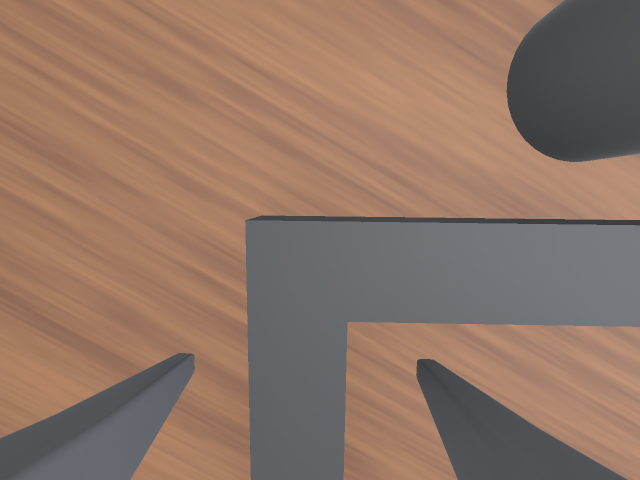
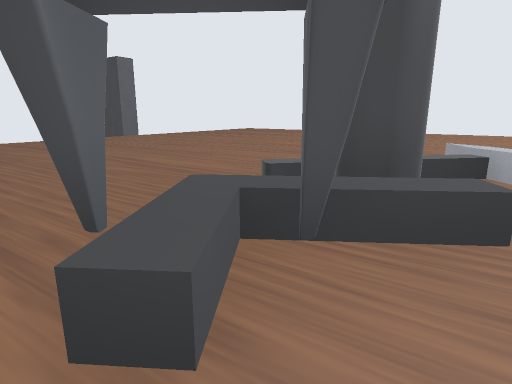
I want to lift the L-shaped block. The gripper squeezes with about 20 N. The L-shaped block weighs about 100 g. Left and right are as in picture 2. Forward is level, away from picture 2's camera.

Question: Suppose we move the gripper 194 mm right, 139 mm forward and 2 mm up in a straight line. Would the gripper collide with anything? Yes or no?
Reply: Yes
